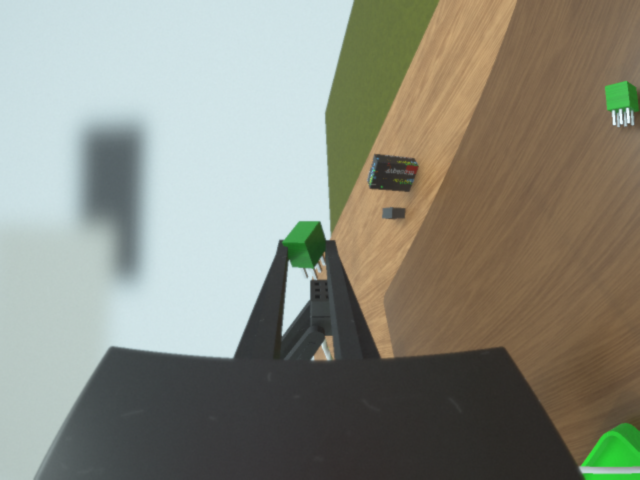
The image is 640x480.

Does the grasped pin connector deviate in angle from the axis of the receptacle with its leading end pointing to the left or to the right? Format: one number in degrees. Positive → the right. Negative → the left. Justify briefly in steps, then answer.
Leading end at (315, 270)
20 mm back along its center line: (303, 235)
If it were straight, that would be at (316, 232)
The difference has a component of 13.0 px to the left
At about 2.3 px/mm, that's 13.0 / 2.3 = 5.7 mm
Its tail end leans asin(5.7 / 20) = 17° that way, so its leading end points to the right
Final answer: +17

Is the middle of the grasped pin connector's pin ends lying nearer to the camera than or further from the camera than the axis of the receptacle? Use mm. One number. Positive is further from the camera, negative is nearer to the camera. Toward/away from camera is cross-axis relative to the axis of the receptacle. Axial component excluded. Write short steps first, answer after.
Leading end at (315, 270), receptacle at (322, 290)
Gap along the axis ≈ 11.3 mm
Pushed straight in, it lands at (315, 290)
Its miss has a component of 0.4 px nearer to the camera
Scale that way ≈ 1.25 px/mm
Offset = 0.4 / 1.25 = 0.3 mm
Final answer: -0.3

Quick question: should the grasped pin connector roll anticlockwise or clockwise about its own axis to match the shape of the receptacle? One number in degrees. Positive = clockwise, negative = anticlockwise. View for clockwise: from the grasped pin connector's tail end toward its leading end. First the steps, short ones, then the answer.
Across its leading end, its midline runs from (309, 270) to (321, 271)
Matched to the receptacle, that would run from (308, 272) to (322, 269)
So it's rolled about 26° clockwise
Final answer: -26

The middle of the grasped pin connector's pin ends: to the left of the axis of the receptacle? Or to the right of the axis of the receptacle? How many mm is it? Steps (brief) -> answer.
Leading end at (315, 270), receptacle at (322, 290)
Gap along the axis ≈ 11.3 mm
Pushed straight in, it lands at (315, 290)
Its miss has a component of 7.6 px to the left
Scale that way ≈ 2.06 px/mm
Offset = 7.6 / 2.06 = 3.7 mm
Final answer: left, 3.7 mm

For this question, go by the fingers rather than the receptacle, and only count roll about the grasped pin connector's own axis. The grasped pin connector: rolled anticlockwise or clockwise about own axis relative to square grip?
clockwise

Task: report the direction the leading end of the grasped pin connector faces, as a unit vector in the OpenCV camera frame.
[0.26, 0.82, 0.51]

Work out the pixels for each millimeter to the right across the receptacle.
2.1
